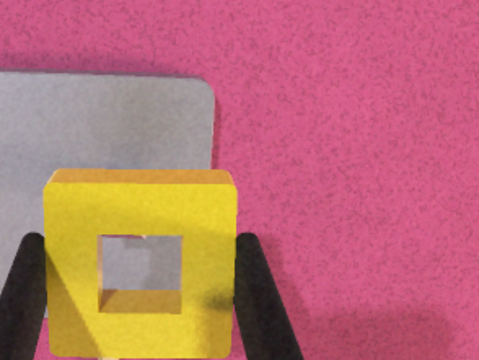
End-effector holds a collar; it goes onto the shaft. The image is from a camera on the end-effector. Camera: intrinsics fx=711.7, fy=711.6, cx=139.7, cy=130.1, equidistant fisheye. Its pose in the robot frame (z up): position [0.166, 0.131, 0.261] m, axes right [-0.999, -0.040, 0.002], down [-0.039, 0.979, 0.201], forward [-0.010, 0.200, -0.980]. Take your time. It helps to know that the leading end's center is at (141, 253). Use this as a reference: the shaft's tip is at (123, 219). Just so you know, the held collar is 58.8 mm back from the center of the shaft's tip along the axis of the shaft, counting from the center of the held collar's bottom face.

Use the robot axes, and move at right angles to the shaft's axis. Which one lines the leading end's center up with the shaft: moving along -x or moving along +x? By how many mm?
+x, 5.0 mm

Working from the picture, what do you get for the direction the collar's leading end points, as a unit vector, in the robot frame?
[-0.03, 0.03, -1.00]

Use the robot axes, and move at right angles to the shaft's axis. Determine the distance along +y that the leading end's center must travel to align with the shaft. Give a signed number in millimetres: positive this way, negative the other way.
11.4

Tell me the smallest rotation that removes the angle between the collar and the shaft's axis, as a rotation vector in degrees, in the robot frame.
[-2, -2, 0]

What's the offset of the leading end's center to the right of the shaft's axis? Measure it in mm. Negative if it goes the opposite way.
5.1

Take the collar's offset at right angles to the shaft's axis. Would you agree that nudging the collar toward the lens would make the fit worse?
Yes

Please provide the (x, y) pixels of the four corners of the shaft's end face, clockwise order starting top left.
(108, 202), (140, 204), (139, 235), (107, 233)

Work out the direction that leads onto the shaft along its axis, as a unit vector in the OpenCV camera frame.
[0.00, -0.20, 0.98]

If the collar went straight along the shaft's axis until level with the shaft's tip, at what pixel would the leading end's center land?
(140, 185)

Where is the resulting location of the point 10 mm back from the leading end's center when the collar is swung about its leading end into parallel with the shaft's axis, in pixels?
(141, 270)
